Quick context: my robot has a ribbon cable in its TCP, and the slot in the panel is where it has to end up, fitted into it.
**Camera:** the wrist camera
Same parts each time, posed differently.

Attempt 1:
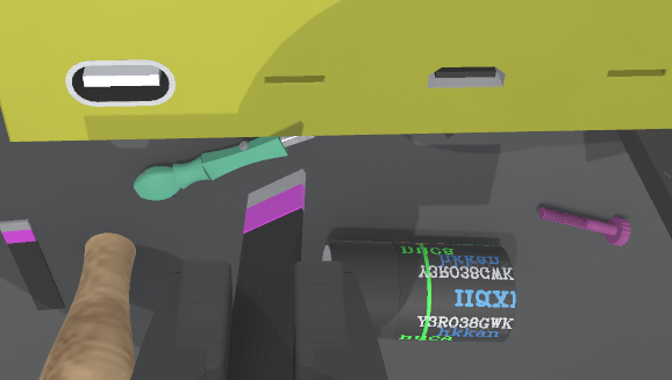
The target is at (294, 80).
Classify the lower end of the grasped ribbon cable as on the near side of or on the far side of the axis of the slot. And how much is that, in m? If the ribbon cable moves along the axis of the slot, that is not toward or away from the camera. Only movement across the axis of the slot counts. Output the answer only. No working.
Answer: 0.0016 m to the far side
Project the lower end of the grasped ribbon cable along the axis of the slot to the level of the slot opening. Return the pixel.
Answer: (273, 88)

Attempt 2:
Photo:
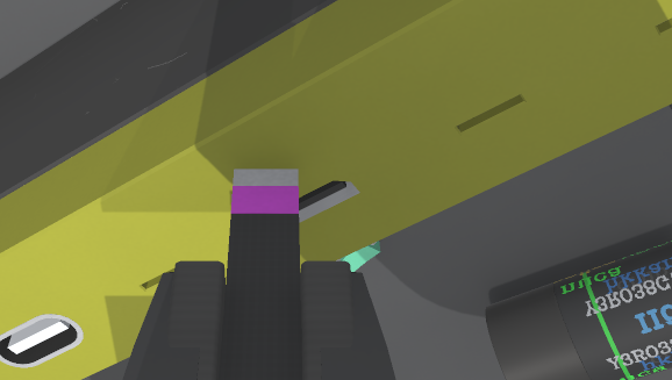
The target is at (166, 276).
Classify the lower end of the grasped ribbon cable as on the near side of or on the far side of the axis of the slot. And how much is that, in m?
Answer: 0.0268 m to the near side
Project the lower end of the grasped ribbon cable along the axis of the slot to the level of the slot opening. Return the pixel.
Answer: (266, 170)

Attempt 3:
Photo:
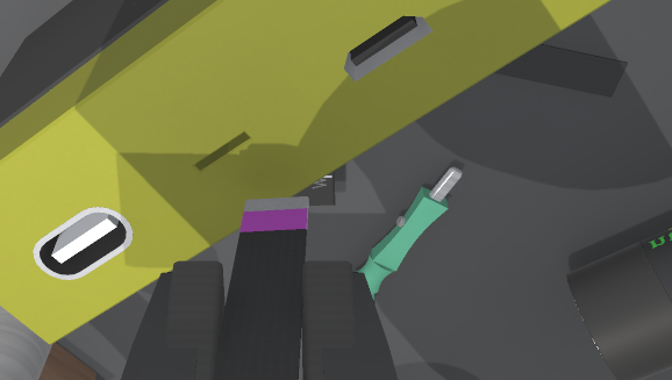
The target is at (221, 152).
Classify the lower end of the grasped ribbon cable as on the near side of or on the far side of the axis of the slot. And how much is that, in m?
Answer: 0.0068 m to the far side
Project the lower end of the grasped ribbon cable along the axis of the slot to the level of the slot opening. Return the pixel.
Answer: (277, 192)

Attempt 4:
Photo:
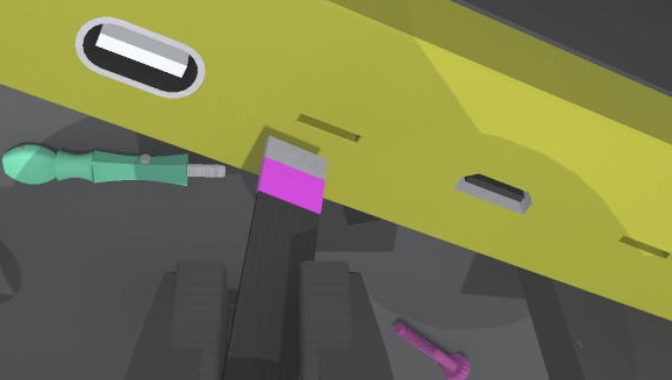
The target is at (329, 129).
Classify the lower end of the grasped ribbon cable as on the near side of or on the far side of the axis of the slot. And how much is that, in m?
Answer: 0.0006 m to the near side
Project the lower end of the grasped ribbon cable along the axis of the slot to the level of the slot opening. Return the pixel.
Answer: (297, 128)

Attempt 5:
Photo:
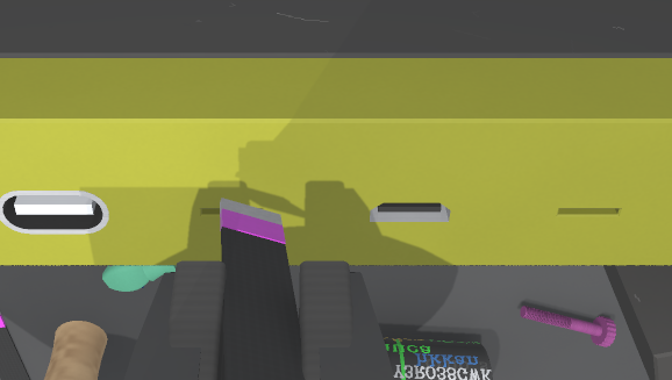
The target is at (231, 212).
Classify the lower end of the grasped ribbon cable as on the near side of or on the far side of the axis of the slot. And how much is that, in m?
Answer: 0.0087 m to the near side
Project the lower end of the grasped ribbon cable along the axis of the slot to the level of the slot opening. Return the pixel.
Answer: (251, 177)

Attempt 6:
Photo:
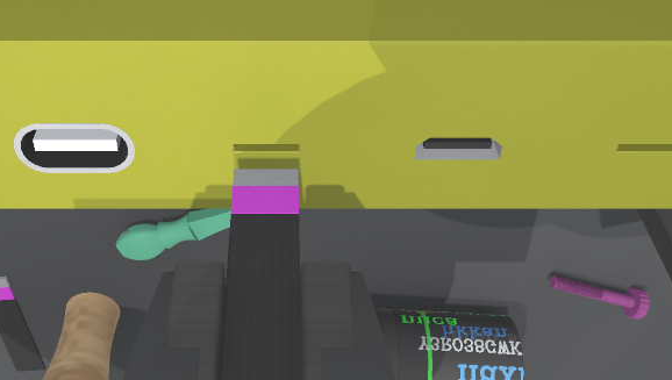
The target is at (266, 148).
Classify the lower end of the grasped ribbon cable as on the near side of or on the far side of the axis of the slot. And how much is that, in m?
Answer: 0.0000 m
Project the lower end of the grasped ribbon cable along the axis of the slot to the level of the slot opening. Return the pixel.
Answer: (266, 148)

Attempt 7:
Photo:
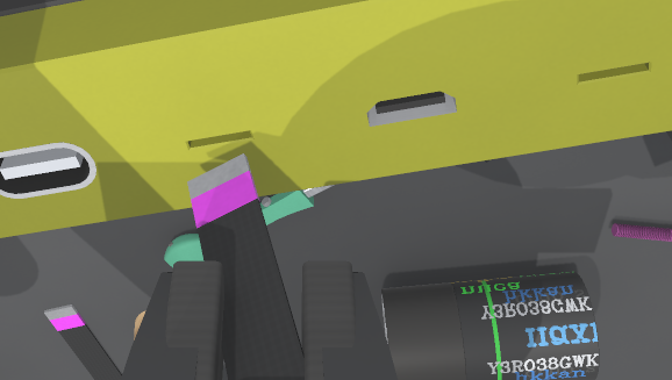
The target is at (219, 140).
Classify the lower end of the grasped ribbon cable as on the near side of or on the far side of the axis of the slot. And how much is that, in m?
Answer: 0.0001 m to the far side
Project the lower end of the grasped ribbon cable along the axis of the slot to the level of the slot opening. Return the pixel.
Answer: (219, 140)

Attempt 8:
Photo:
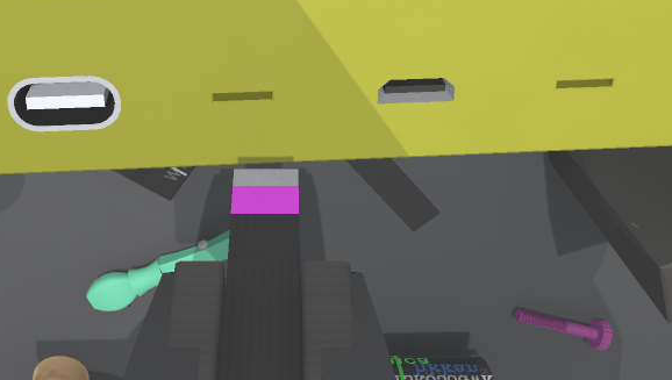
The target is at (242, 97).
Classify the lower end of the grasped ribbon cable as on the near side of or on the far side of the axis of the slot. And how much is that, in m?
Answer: 0.0036 m to the far side
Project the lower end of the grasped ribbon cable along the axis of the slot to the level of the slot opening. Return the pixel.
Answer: (259, 113)
